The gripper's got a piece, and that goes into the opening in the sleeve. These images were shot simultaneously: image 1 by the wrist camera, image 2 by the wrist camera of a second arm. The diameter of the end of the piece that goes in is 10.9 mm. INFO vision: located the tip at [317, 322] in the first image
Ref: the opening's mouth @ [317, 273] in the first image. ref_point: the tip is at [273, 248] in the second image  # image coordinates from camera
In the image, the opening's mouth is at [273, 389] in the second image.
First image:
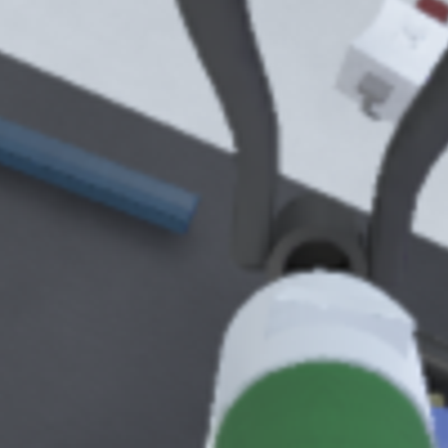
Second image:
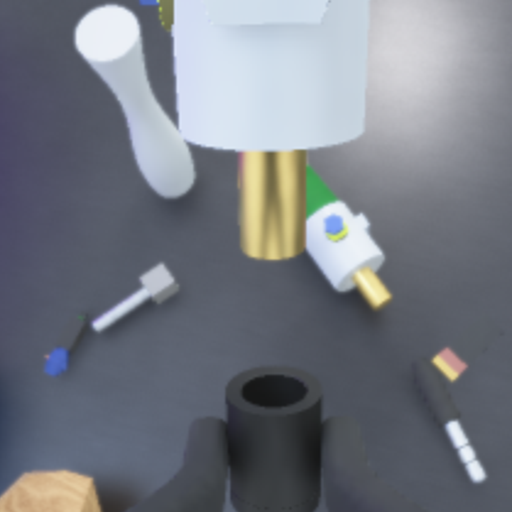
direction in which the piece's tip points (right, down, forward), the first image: [0.02, -0.35, 0.94]
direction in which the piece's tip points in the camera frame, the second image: [0.02, 0.89, 0.45]
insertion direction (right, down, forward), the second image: [0.02, 0.89, 0.46]
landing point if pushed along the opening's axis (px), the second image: [275, 389]
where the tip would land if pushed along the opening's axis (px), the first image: [315, 273]
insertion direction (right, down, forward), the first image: [0.02, -0.34, 0.94]
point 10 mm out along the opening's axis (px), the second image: [272, 340]
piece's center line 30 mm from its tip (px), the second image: [270, 55]
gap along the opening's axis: 27.2 mm
